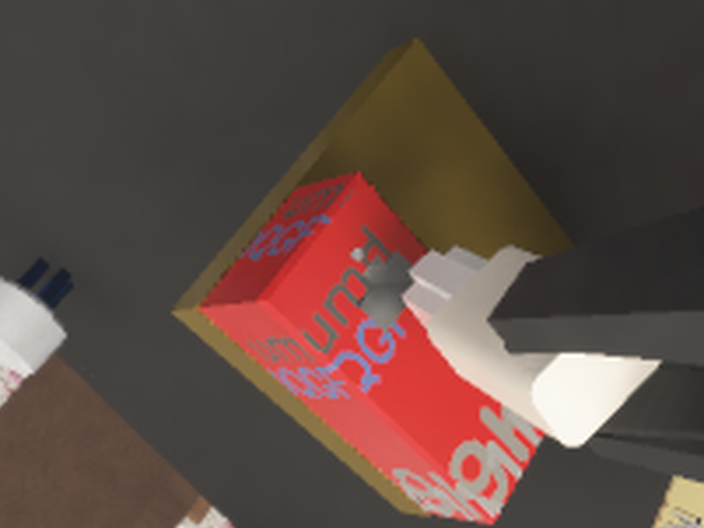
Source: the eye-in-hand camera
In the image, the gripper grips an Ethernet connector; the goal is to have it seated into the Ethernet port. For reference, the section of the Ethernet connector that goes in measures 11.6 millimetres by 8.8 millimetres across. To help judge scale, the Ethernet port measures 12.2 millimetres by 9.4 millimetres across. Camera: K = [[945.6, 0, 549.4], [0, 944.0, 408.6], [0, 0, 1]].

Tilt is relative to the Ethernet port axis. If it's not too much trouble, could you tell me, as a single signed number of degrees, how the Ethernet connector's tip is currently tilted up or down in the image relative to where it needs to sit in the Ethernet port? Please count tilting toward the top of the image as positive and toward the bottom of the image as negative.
+17°

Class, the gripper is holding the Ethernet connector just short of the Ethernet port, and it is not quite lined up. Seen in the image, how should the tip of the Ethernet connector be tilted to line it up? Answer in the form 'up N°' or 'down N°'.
down 17°

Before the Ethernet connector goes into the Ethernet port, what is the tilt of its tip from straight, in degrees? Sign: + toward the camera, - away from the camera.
-11°

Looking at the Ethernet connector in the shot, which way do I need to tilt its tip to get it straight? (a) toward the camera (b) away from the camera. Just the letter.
a
